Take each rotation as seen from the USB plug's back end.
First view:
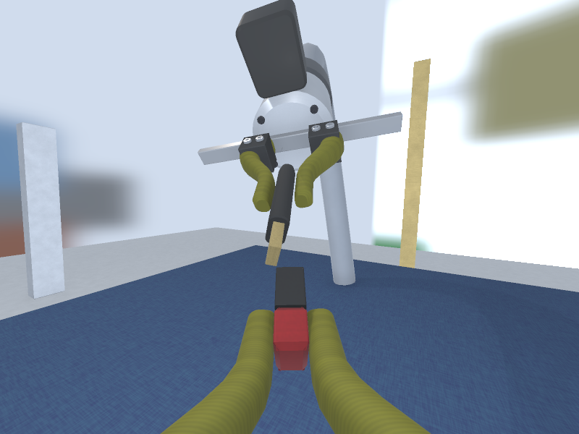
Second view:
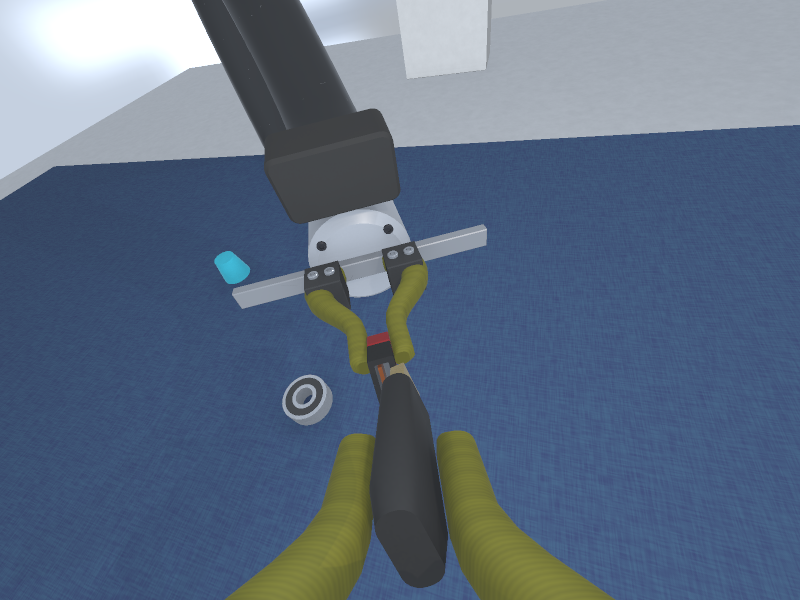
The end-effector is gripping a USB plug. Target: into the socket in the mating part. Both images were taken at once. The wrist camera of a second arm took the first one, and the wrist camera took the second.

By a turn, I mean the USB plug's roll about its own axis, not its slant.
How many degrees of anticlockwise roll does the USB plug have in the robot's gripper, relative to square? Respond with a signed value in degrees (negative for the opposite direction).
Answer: +23.5
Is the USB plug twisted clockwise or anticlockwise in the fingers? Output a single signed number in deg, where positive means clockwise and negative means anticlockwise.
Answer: -23.5
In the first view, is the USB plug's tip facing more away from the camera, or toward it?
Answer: toward
